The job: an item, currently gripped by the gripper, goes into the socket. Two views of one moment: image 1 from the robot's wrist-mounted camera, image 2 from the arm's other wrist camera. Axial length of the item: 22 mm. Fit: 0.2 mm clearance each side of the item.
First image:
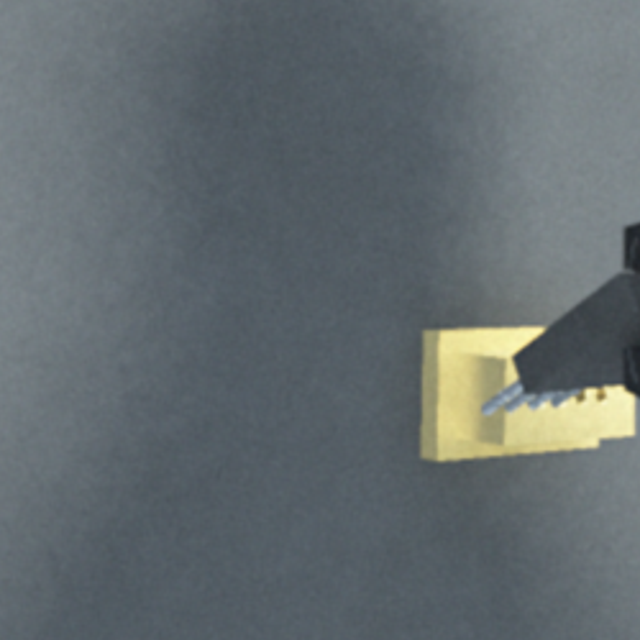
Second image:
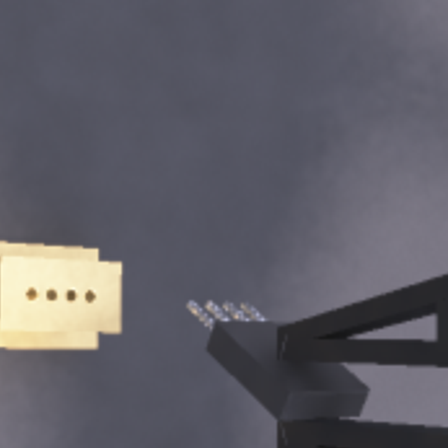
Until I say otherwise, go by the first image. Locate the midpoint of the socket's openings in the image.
(571, 397)

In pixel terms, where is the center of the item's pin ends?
(520, 406)

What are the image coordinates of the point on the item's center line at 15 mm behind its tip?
(627, 328)

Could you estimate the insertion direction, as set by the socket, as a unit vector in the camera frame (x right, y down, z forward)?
[-0.70, 0.00, 0.72]

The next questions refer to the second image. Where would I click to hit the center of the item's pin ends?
(218, 305)

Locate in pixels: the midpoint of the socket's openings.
(62, 295)

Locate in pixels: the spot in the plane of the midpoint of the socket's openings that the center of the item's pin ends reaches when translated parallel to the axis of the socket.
(164, 305)

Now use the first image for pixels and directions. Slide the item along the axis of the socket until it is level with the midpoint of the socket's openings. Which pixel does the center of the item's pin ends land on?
(449, 397)

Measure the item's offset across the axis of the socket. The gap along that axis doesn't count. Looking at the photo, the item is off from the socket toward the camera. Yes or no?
Yes

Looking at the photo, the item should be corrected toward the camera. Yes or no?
No

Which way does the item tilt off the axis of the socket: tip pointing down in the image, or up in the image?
down

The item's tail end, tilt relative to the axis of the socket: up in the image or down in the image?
up

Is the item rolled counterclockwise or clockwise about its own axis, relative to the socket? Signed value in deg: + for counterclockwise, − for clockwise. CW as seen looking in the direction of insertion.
1.4

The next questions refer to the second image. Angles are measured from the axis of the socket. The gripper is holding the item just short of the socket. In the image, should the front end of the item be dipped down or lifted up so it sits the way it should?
down

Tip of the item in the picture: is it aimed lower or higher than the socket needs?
higher
